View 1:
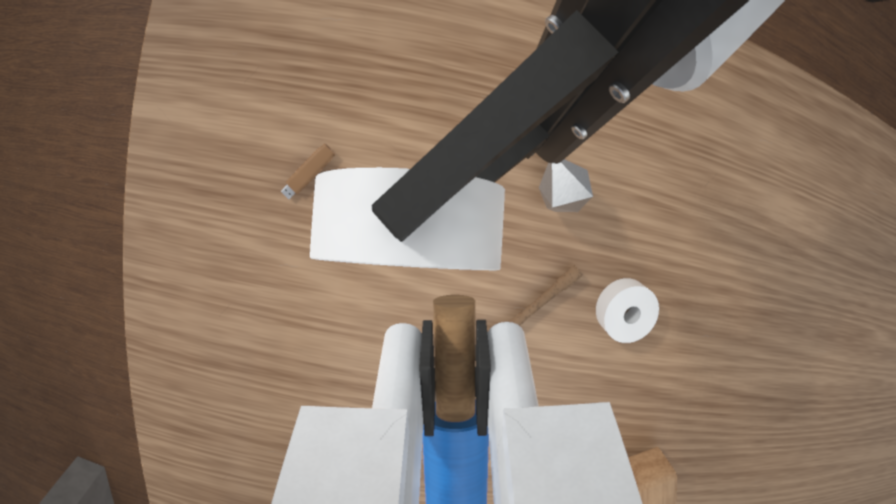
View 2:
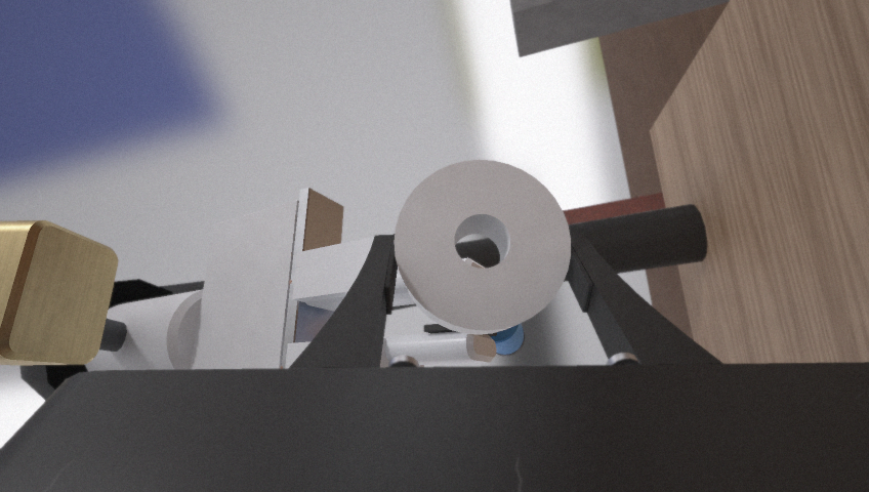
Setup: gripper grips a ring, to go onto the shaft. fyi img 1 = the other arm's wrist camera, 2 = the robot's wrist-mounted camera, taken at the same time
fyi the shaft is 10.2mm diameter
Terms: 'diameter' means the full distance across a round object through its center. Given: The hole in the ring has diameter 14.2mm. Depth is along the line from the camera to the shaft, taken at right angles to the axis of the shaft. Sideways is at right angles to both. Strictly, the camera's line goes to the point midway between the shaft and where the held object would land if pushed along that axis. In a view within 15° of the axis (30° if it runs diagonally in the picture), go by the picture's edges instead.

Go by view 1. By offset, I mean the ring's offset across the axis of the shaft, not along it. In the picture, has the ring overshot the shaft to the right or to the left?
It has overshot to the left.

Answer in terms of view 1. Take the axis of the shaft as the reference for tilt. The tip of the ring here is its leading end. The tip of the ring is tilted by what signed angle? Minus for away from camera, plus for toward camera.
+12°

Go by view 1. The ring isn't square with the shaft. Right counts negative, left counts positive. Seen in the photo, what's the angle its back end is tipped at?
-5°
